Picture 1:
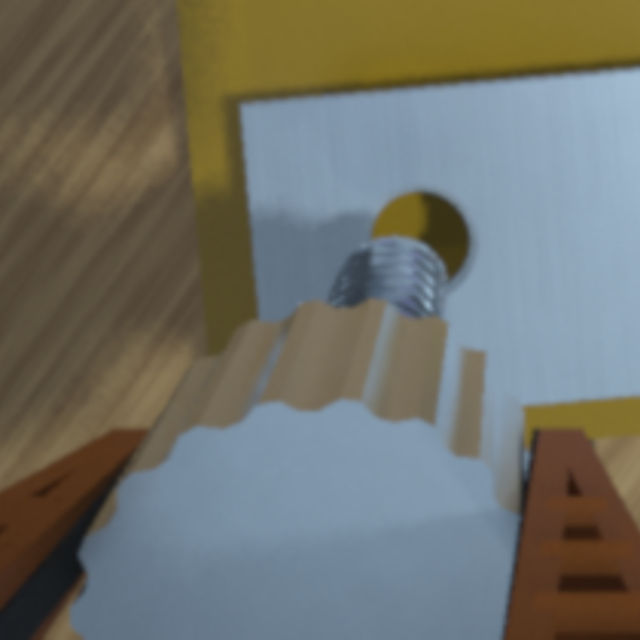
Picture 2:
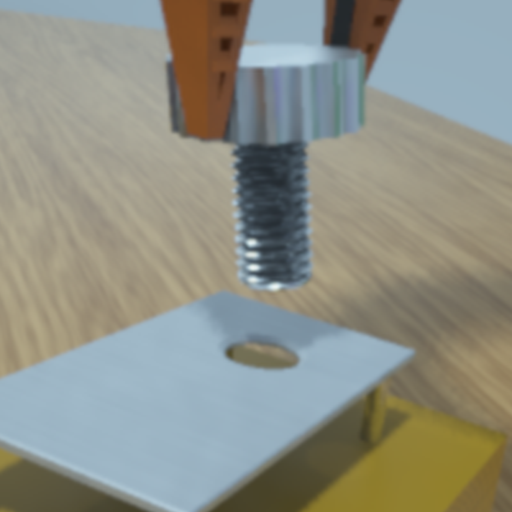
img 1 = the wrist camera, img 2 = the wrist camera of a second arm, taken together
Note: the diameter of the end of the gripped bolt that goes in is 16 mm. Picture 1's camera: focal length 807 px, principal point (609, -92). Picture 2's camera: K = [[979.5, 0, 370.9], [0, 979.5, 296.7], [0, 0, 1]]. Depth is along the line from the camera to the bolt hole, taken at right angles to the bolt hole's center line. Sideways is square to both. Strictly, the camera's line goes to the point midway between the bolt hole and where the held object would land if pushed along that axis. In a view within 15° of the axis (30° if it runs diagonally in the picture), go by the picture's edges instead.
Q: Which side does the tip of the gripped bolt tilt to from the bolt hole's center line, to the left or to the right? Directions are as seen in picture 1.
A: left
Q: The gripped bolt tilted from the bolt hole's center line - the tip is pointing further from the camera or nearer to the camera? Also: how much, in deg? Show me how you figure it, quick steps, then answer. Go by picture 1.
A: Tip at (392, 285)
30 mm back along its center line: (348, 453)
If it were straight, that would be at (315, 419)
The difference has a component of 16.9 px further from the camera
At about 9.5 px/mm, that's 16.9 / 9.5 = 1.8 mm
Its tail end leans asin(1.8 / 30) = 3° that way, so its tip points nearer to the camera
Answer: nearer, 3 degrees
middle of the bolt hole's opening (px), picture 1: (418, 243)
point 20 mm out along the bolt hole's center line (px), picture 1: (384, 303)
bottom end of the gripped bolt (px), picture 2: (275, 279)
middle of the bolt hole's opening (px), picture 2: (262, 351)
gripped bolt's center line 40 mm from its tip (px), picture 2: (266, 86)
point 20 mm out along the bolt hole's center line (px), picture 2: (274, 263)
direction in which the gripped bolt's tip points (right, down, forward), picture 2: [0.01, 0.94, 0.34]
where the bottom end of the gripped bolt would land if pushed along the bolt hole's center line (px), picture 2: (266, 353)
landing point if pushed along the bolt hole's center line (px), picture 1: (420, 237)
